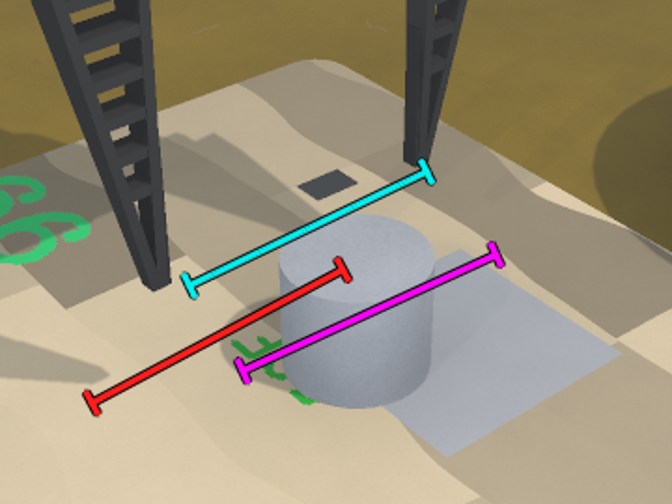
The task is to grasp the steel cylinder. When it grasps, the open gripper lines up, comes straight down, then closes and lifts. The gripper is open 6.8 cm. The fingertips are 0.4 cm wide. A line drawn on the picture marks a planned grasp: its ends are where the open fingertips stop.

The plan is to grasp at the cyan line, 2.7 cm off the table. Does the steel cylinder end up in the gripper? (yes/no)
no
